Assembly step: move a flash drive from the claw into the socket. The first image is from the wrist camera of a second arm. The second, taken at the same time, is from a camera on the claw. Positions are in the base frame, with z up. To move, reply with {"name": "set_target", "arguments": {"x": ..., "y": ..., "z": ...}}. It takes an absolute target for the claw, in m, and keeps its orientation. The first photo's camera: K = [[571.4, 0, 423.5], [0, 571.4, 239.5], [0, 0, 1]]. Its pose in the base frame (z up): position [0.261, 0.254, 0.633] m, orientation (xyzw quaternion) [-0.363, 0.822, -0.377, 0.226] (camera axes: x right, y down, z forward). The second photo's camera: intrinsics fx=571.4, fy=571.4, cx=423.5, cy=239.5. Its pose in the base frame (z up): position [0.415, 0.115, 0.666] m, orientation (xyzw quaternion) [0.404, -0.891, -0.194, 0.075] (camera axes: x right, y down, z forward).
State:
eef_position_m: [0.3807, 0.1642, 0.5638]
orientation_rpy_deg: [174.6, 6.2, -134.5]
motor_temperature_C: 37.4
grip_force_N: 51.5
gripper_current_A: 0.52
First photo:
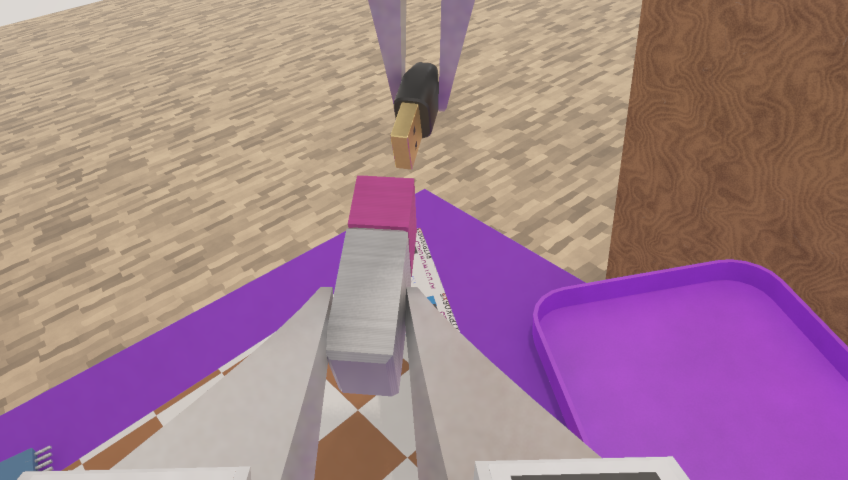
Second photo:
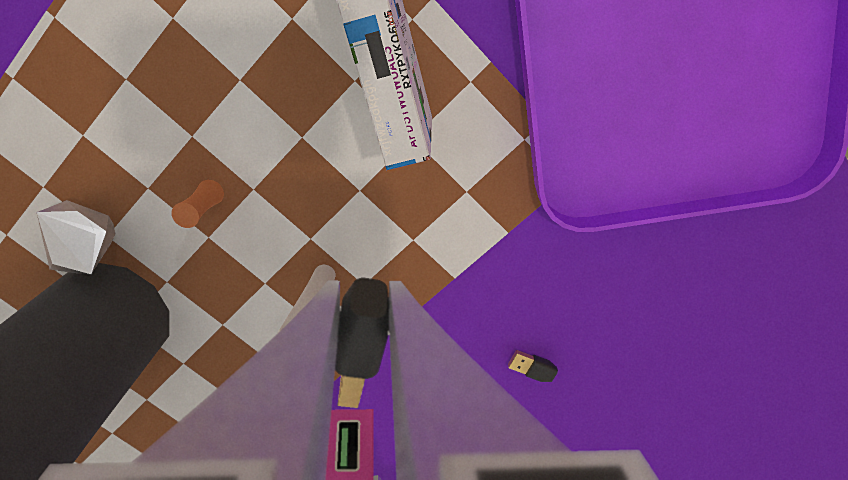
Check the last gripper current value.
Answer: 0.52 A
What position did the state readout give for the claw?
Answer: [0.3807, 0.1642, 0.5638]
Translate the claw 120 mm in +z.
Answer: {"name": "set_target", "arguments": {"x": 0.3807, "y": 0.1642, "z": 0.6838}}
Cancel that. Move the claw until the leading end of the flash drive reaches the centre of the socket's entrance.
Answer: {"name": "set_target", "arguments": {"x": 0.3673, "y": 0.1784, "z": 0.5621}}
